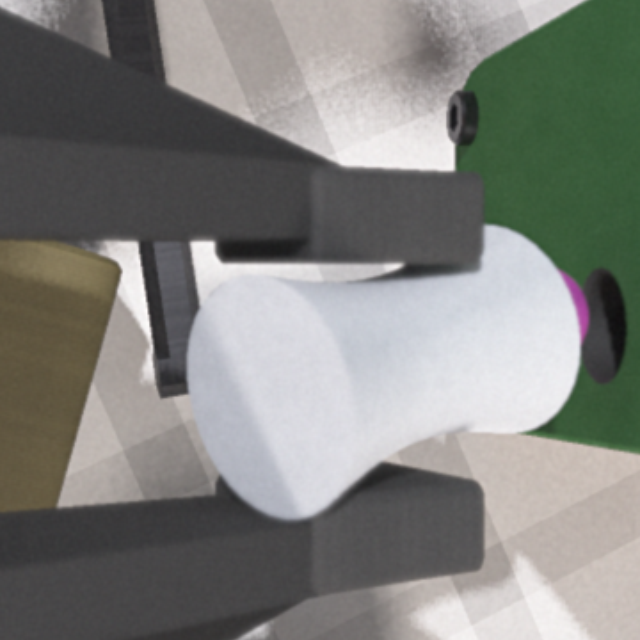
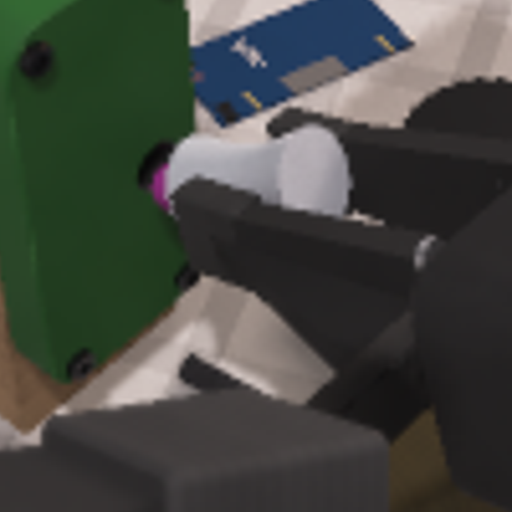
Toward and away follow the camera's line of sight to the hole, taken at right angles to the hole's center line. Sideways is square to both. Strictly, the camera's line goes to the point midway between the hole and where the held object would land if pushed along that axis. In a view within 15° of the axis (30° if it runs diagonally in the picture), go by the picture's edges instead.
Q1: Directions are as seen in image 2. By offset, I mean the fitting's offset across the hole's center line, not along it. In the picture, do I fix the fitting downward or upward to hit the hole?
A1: Fix it upward in the picture.
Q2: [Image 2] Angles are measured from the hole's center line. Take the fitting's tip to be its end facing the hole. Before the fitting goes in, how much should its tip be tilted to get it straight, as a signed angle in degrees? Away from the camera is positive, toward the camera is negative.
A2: -20°
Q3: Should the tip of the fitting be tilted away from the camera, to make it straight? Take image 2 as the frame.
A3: No
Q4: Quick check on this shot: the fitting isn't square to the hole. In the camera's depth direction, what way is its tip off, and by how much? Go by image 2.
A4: Away from the camera, 20°
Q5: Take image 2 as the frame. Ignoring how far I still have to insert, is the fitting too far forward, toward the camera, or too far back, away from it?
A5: It's too far back.
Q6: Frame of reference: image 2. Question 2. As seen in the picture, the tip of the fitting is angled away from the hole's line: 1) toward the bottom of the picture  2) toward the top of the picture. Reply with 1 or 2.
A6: 1
